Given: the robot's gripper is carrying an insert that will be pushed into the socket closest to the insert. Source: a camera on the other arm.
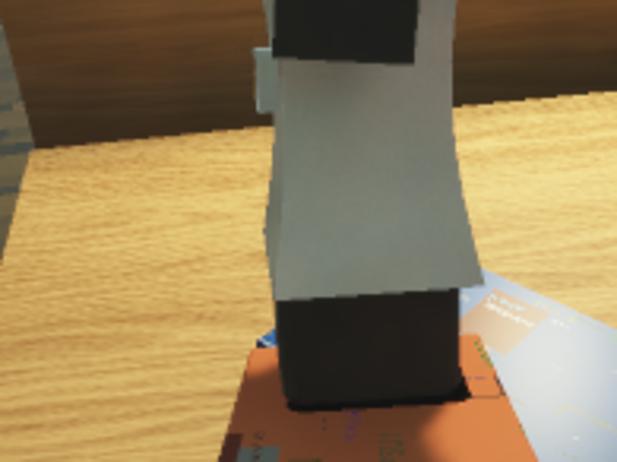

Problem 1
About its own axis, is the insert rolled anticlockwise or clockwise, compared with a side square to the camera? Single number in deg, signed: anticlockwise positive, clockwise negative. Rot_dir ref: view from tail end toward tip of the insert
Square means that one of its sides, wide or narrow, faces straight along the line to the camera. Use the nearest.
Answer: 7

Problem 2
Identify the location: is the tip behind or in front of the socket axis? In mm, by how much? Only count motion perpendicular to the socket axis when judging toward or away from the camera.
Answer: behind, 1.0 mm

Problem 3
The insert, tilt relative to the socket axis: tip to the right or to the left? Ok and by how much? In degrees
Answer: left, 2°

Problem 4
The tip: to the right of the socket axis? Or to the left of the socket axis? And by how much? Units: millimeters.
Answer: left, 2.0 mm

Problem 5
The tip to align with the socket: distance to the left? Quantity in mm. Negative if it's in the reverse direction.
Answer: -2.0
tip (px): [362, 369]
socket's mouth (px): [375, 376]
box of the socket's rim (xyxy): [285, 344, 474, 413]
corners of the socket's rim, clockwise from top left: [294, 354], [452, 344], [474, 402], [285, 413]
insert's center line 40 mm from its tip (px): [353, 126]
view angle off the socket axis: 70°
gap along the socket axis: 0.9 mm
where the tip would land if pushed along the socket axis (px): [362, 374]
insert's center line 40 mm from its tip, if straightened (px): [344, 126]
